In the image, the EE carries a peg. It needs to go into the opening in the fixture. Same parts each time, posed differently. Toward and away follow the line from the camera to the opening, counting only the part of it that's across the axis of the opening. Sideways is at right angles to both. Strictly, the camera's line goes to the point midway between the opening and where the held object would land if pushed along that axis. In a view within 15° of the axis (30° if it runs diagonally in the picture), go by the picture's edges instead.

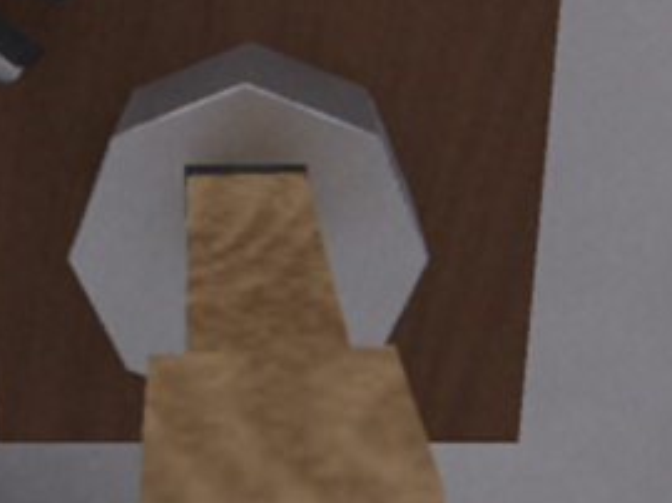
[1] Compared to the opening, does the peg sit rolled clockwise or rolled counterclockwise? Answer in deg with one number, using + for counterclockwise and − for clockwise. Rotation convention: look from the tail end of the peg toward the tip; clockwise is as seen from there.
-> 0
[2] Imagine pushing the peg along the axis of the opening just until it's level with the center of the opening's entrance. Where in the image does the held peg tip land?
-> [246, 224]

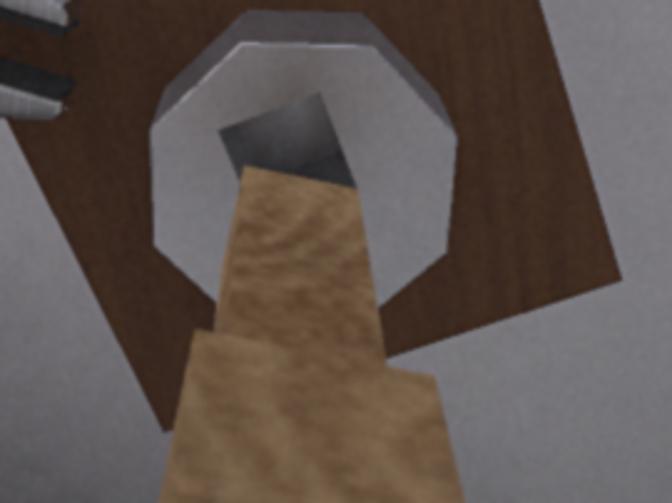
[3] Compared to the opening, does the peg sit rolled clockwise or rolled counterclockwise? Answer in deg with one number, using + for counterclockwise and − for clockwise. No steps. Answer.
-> -33
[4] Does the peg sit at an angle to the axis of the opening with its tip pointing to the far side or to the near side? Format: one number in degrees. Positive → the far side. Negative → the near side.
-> 0
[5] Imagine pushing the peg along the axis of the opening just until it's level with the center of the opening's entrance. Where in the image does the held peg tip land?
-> [288, 175]

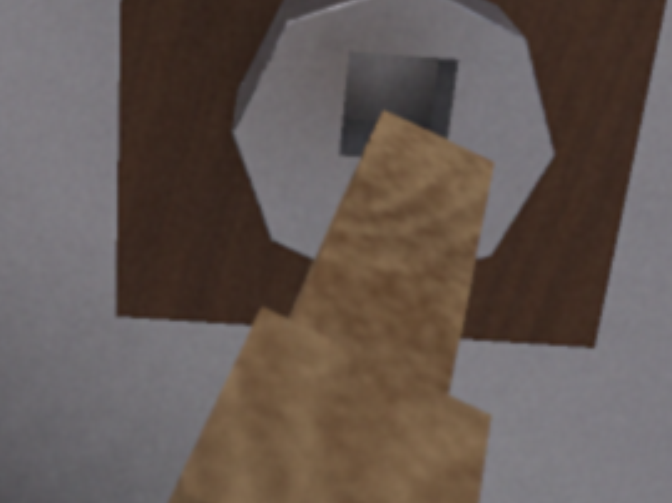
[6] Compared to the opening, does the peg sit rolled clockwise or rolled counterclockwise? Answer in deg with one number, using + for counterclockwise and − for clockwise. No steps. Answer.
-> -18
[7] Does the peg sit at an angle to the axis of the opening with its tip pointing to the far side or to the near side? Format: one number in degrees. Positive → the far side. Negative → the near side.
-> -2
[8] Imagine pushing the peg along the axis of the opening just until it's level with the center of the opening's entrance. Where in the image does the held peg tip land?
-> [395, 121]

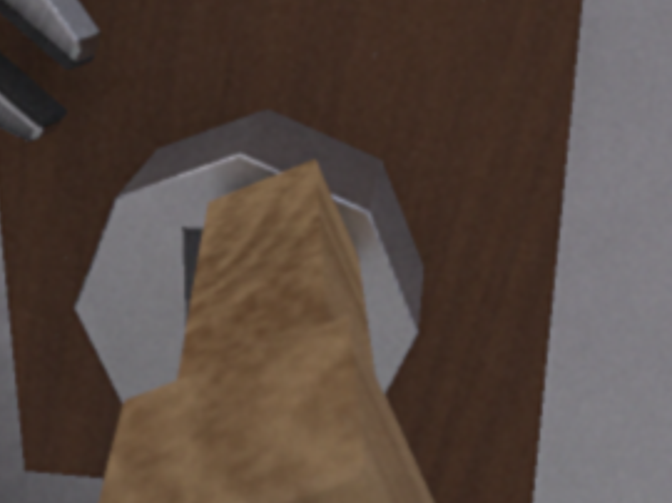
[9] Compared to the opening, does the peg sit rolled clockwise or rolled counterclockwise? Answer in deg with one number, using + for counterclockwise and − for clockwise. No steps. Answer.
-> +23
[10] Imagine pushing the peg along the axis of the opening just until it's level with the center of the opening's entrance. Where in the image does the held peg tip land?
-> [286, 224]

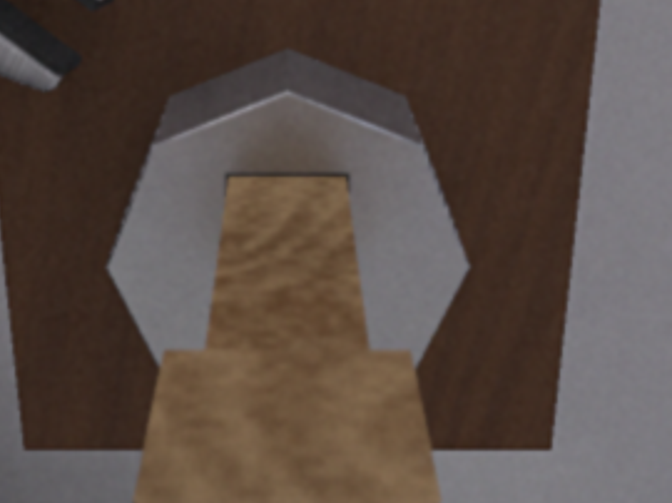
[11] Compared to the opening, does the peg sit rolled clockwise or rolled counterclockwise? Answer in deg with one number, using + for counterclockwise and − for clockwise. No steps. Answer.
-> 0
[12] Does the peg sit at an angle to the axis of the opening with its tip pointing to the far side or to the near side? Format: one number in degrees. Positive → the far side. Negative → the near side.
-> 0
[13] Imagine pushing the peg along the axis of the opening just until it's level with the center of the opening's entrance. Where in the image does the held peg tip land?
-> [287, 229]

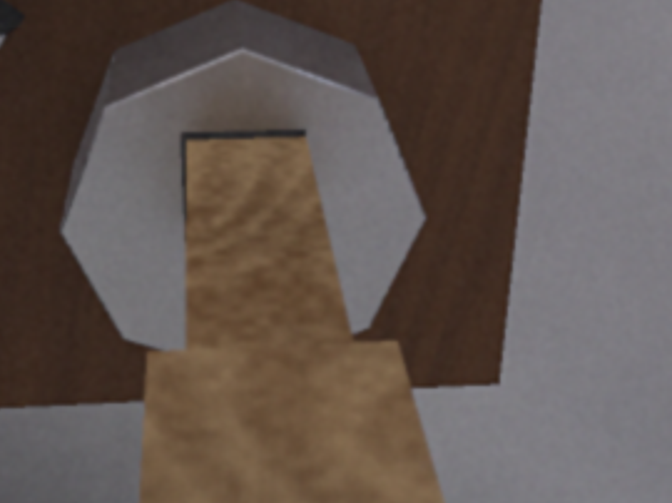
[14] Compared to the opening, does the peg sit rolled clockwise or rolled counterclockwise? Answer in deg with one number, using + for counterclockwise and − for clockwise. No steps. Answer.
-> 0
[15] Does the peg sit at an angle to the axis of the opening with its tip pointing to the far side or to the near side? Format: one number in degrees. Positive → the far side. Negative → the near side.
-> -1
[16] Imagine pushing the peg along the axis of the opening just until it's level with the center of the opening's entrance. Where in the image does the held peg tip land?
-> [246, 187]

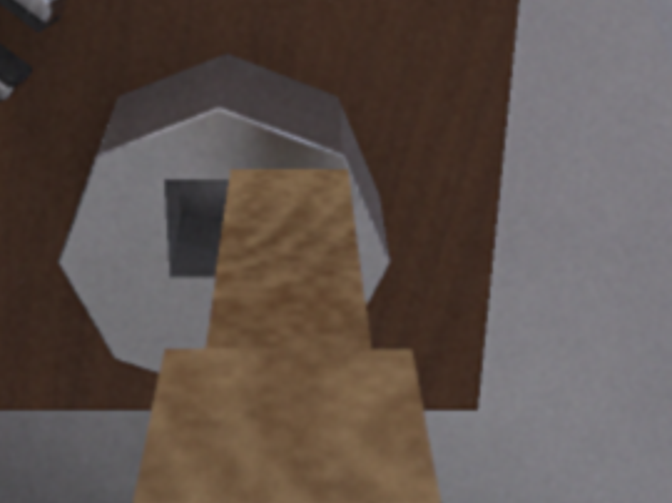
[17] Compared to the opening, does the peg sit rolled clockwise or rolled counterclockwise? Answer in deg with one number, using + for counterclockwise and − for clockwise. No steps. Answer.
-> 0
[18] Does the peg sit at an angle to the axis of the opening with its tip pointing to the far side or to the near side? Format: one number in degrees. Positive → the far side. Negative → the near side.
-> +4
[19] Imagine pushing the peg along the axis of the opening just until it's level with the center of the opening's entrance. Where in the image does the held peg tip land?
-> [289, 182]

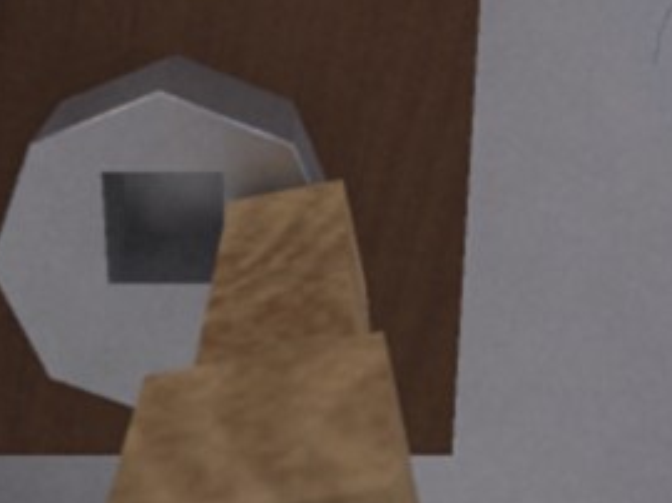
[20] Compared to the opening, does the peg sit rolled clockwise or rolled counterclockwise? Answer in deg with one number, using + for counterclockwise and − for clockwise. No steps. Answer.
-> +13
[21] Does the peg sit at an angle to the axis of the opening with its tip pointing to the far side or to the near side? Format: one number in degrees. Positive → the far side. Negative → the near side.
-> 0
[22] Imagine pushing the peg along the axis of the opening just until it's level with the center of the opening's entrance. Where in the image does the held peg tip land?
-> [297, 236]
